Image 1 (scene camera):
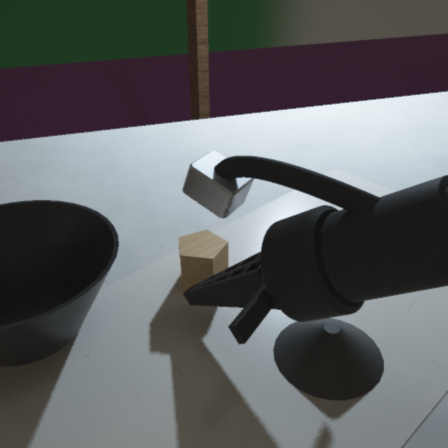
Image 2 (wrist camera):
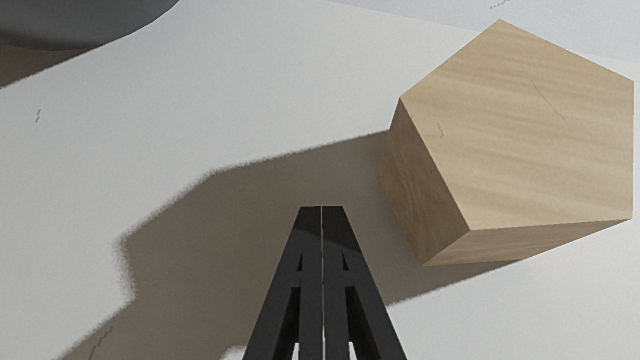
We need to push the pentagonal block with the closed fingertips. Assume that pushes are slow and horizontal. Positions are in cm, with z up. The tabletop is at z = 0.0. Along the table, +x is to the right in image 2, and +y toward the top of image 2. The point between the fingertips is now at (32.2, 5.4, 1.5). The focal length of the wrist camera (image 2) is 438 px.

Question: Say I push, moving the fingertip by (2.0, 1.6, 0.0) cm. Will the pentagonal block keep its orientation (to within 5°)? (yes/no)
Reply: no

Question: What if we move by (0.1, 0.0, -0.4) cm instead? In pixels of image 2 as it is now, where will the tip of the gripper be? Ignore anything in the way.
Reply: (325, 229)

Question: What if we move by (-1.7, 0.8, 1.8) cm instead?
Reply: (233, 163)

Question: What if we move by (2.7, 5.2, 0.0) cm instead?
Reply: (424, 29)
